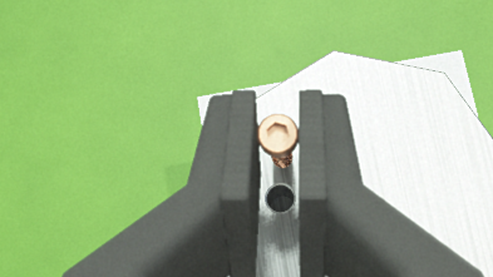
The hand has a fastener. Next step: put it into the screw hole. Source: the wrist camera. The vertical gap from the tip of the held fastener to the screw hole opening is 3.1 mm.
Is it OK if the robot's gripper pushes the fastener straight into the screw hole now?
Not yet. Tilt the fastener's top 3° toward the top of the picture, pivoting on its tip. Move the fastener 1 mm to the left and 11 mm toward the bottom of the picture. Then guide it straight in.
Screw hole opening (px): (280, 198)
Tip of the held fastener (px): (282, 157)
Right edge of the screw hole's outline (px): (294, 198)
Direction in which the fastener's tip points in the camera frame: [0.02, 0.17, 0.99]
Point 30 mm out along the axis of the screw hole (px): (275, 178)
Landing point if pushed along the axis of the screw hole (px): (282, 159)
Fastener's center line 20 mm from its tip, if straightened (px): (280, 140)
